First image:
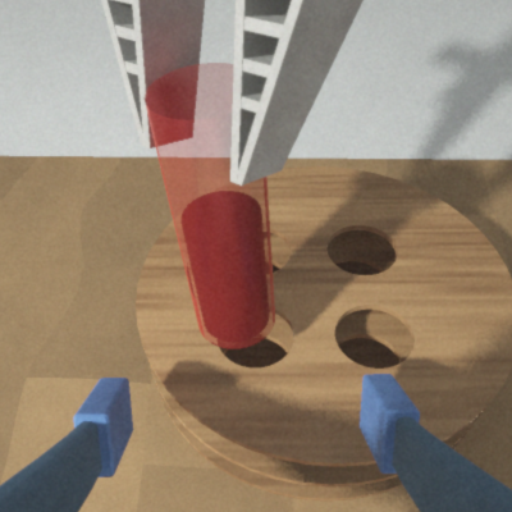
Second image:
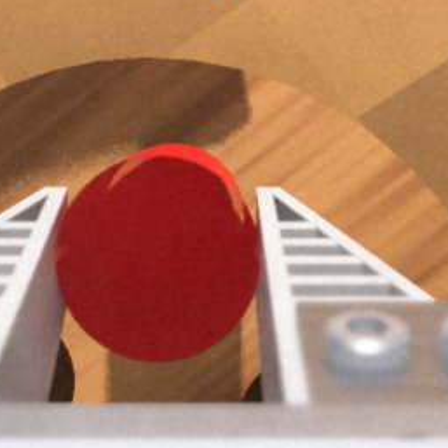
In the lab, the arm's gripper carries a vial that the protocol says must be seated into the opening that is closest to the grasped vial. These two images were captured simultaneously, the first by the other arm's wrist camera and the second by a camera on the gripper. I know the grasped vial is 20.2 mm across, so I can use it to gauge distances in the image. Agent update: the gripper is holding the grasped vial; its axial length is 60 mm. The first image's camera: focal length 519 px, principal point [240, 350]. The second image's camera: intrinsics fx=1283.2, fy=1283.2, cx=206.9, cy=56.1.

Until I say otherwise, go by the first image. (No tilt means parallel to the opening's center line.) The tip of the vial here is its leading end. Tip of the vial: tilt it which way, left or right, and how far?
3.1° to the left
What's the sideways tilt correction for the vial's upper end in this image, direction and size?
Right, 3.1°
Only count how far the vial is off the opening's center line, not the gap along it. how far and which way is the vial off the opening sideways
4.9 mm left
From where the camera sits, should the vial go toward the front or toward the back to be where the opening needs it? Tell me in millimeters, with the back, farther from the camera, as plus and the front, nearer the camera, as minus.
+4.0 mm
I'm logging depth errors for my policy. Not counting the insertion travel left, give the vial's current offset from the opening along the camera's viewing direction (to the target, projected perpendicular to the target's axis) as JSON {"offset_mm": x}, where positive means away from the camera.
{"offset_mm": -4.0}
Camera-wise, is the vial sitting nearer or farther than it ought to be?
nearer
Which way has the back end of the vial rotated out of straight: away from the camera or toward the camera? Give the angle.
Away from the camera, 4.5°
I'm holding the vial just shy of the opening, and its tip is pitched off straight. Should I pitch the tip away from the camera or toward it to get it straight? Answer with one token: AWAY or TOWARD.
AWAY
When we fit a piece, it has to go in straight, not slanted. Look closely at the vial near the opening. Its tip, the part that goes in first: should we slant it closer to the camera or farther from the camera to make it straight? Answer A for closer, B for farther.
B
